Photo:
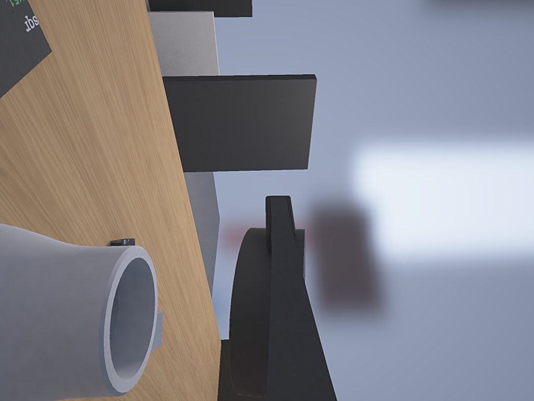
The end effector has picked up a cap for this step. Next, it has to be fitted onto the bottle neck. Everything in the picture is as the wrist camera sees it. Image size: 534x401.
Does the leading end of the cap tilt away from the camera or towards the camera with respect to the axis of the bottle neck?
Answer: away
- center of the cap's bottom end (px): (248, 304)
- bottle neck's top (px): (136, 314)
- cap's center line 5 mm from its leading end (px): (264, 305)
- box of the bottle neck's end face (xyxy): [103, 248, 157, 392]
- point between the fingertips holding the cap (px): (277, 268)
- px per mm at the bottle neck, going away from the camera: 1.3
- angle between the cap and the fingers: 82.1°
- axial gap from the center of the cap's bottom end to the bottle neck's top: 32.7 mm
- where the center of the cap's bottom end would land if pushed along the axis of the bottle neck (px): (136, 308)
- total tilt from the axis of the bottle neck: 9.8°
